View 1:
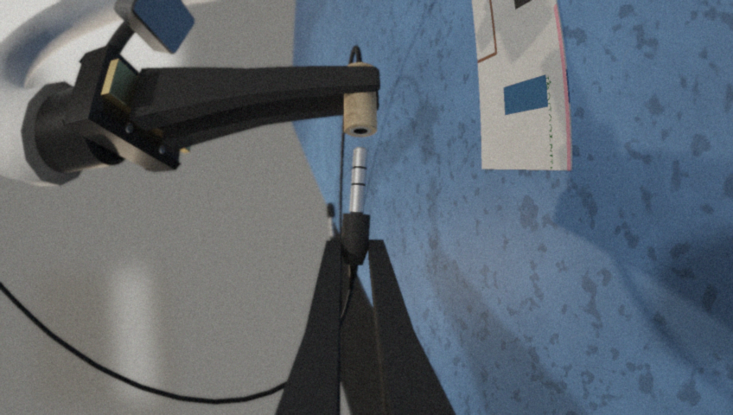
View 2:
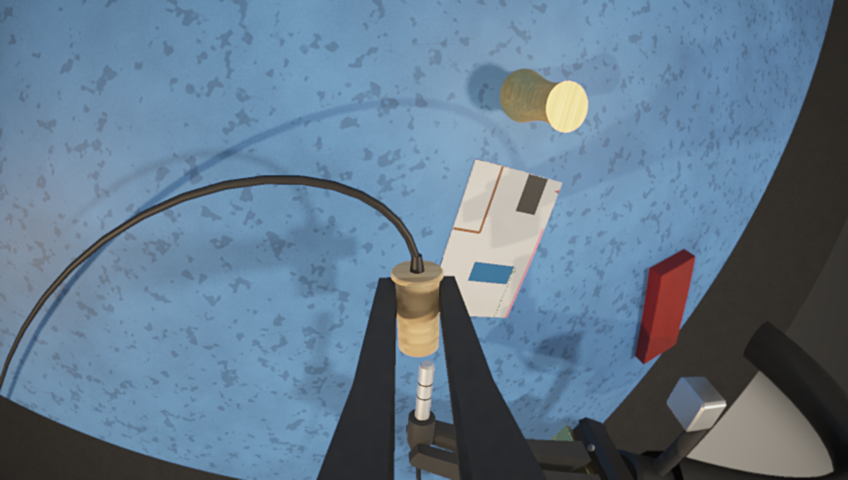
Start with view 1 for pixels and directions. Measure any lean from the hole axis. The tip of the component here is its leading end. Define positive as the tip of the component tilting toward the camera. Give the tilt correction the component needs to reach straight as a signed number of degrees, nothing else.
-5
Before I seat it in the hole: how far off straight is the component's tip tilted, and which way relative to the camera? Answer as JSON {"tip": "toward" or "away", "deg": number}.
{"tip": "toward", "deg": 5}
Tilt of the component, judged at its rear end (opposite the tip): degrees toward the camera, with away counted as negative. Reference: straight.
-5°
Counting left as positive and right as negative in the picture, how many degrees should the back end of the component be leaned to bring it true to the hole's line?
-5°
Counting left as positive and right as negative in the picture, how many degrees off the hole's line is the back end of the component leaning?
5°
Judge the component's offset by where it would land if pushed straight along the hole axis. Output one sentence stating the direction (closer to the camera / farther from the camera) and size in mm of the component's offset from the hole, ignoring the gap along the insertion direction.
The component is 3.3 mm closer to the camera.
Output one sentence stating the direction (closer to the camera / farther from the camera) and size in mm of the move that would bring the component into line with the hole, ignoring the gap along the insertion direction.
Move it 3.3 mm farther from the camera.
